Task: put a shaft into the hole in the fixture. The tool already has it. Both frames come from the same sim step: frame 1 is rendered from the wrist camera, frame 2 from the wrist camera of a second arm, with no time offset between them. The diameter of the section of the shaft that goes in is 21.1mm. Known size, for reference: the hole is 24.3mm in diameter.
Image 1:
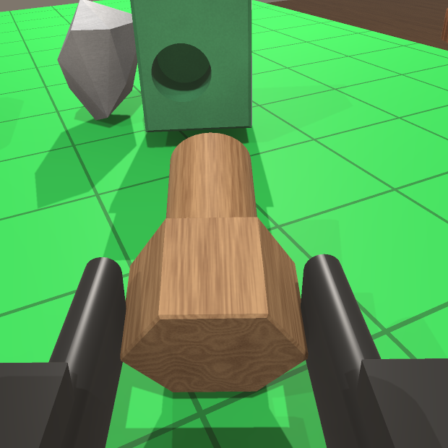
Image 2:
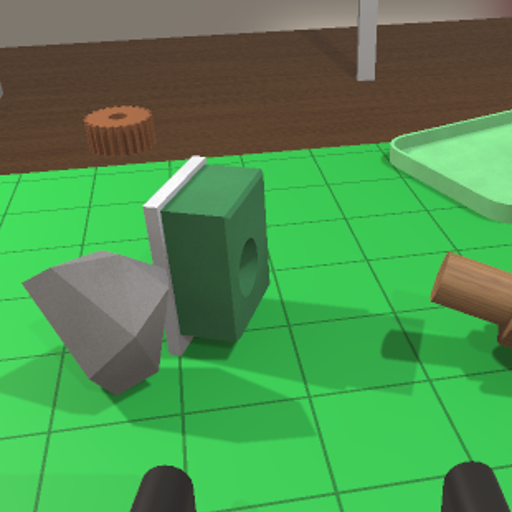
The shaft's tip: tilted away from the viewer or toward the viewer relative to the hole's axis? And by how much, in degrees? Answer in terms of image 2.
Toward, 8°
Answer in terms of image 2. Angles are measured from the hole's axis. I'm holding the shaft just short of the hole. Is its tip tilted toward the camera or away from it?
Toward the camera.
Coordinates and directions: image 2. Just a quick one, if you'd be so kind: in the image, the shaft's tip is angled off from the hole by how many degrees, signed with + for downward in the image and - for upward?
-13°
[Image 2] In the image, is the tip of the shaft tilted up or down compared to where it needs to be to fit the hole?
up
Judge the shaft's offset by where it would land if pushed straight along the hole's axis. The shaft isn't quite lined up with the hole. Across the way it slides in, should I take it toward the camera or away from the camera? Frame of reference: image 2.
toward
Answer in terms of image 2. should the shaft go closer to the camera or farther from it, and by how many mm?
closer to the camera, 10.2 mm
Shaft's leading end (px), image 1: [210, 164]
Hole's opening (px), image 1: [181, 73]
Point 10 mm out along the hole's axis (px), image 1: [180, 81]
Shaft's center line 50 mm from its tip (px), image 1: [213, 348]
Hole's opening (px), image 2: [248, 267]
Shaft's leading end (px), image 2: [439, 276]
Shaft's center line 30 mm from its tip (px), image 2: [510, 301]
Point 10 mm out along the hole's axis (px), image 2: [272, 270]
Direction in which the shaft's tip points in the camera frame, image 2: [-0.94, -0.33, 0.04]
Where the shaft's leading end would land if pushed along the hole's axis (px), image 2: [256, 256]
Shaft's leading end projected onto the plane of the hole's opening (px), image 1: [209, 75]
